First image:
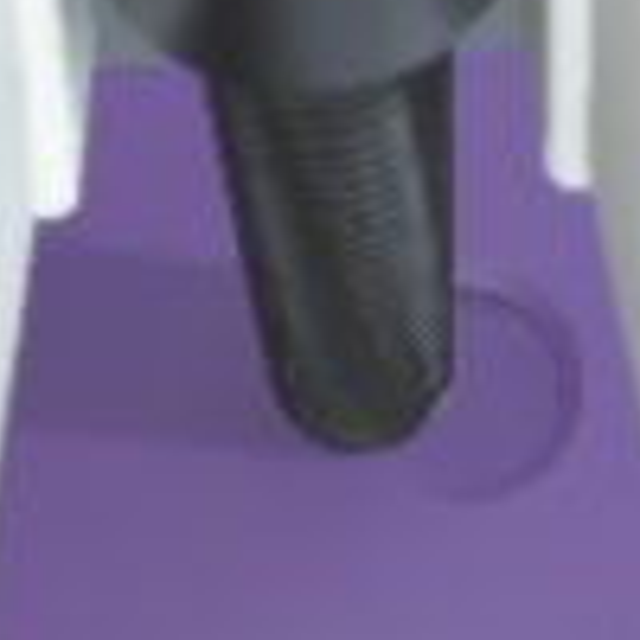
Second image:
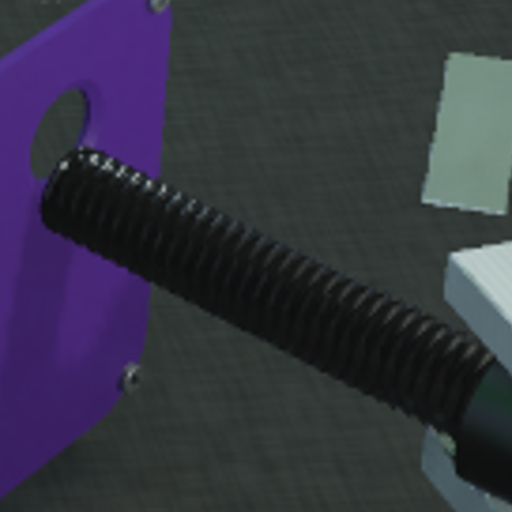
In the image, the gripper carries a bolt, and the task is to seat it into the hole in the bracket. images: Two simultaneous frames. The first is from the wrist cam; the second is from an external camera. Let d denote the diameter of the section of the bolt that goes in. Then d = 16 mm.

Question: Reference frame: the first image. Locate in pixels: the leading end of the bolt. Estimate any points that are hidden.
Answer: [362, 364]
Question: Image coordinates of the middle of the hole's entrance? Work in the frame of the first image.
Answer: [461, 379]
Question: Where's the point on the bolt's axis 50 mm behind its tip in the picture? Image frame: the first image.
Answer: [333, 113]
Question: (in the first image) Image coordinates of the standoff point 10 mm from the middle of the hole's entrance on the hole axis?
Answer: [466, 340]
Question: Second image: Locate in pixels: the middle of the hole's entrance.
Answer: [65, 137]
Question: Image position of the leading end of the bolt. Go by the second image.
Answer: [67, 186]
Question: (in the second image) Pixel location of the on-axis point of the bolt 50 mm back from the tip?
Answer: [330, 320]
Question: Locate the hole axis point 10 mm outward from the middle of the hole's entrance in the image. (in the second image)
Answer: [116, 160]
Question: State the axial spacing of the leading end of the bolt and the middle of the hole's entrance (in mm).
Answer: 2 mm
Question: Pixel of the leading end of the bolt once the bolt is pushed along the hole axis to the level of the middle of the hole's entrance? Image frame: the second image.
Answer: [58, 182]
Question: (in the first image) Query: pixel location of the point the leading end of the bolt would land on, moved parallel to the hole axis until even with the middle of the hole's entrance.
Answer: [362, 370]
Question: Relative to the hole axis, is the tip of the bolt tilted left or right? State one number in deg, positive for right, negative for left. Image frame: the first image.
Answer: 2
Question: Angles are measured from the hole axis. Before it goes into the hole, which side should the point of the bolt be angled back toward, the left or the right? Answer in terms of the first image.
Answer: It should be angled back toward the left.
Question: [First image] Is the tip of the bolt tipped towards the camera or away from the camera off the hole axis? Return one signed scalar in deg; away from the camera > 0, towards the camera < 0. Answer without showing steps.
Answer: 0
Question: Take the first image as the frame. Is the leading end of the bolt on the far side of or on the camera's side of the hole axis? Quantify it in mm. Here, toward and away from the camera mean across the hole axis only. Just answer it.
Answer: 0 mm
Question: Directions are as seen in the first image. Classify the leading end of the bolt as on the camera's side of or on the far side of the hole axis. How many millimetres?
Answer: 0 mm
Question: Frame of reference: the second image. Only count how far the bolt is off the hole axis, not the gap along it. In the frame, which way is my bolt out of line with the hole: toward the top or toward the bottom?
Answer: bottom
